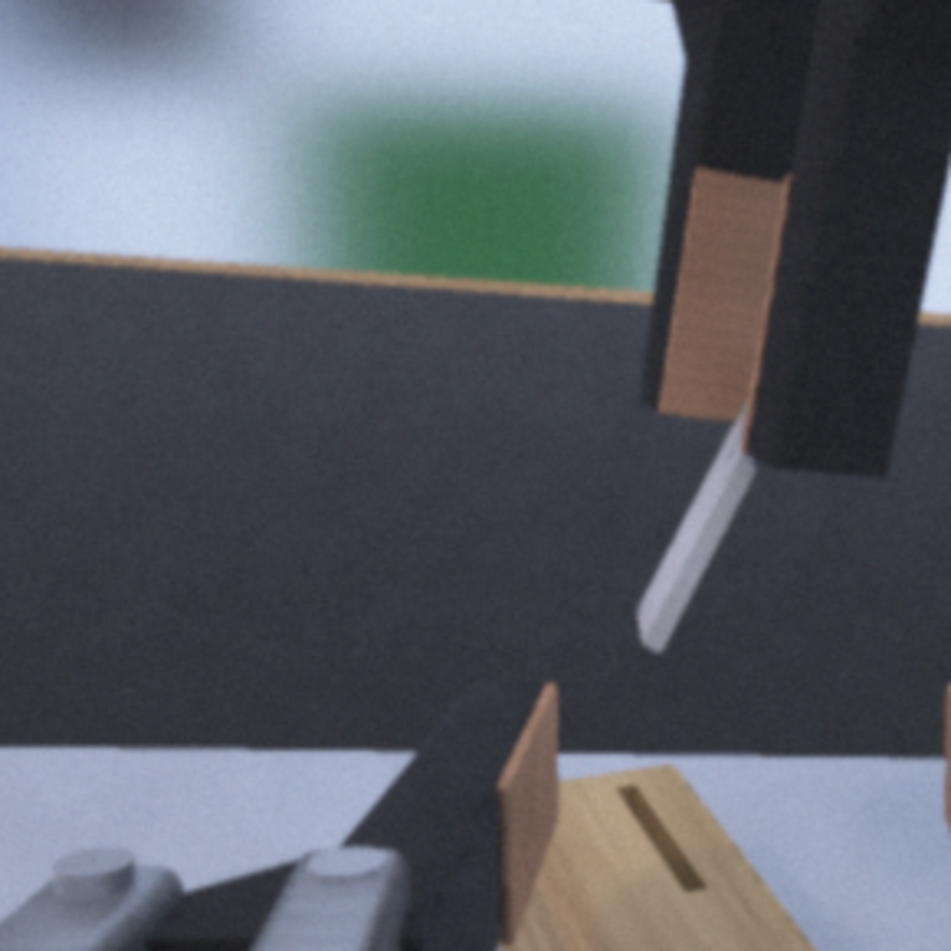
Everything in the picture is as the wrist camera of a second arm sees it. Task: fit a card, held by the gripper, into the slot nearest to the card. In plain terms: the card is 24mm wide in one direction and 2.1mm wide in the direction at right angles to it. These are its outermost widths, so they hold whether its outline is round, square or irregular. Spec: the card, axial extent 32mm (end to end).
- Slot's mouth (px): [659, 835]
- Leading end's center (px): [647, 632]
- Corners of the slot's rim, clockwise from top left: [615, 787], [635, 784], [708, 888], [685, 892]
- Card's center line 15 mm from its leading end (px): [710, 509]
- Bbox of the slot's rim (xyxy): [615, 784, 708, 892]
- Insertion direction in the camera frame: [-0.04, 0.95, 0.30]
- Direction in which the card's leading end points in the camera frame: [-0.46, 0.89, 0.01]
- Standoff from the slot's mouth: 0.0251 m
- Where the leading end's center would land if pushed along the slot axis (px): [643, 836]
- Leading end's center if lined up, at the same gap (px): [664, 631]
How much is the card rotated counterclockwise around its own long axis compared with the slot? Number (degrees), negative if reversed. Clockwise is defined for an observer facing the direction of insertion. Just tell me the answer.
-20.8
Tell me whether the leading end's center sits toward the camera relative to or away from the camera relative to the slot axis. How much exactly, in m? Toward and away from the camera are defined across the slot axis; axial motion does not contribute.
0.0003 m toward
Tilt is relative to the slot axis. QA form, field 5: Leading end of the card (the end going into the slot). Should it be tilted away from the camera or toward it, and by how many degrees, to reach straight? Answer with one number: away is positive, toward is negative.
15.0°
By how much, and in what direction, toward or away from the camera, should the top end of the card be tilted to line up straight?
15.0° toward the camera
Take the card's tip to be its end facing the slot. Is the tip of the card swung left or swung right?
It's swung left.
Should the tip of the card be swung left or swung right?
It should be swung right.
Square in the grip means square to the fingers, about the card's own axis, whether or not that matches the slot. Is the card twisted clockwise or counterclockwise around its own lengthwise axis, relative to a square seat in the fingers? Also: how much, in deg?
20.8° clockwise
